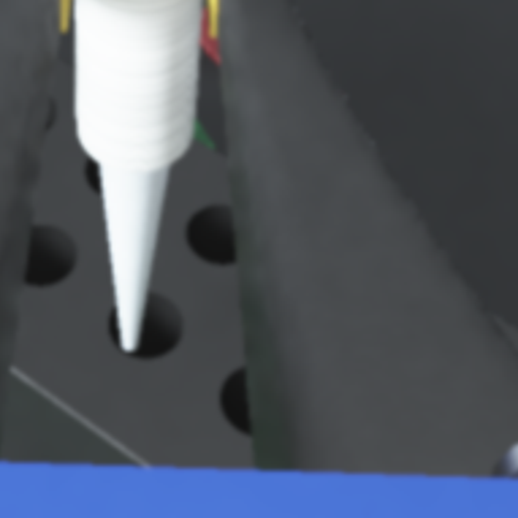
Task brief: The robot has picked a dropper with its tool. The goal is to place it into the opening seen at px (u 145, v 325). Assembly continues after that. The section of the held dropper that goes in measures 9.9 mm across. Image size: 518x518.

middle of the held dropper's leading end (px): [129, 344]
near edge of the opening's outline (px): [144, 359]
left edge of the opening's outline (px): [108, 323]
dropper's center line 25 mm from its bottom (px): [132, 248]
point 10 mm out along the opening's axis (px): [147, 289]
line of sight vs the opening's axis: 31°
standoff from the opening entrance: 10 mm
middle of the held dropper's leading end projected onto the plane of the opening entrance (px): [128, 379]
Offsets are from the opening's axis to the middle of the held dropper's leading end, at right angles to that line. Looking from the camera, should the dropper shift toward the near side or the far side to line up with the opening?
Far side
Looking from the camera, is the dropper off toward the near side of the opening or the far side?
Near side
